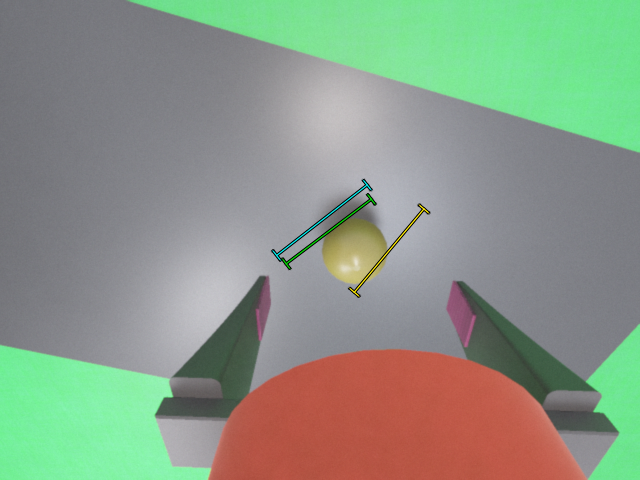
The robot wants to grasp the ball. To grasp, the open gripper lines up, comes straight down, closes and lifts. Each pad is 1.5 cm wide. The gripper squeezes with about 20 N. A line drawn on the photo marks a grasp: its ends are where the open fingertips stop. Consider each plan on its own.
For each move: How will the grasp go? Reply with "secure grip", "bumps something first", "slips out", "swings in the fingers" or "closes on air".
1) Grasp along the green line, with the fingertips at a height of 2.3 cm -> slips out
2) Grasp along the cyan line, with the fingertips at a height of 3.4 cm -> closes on air
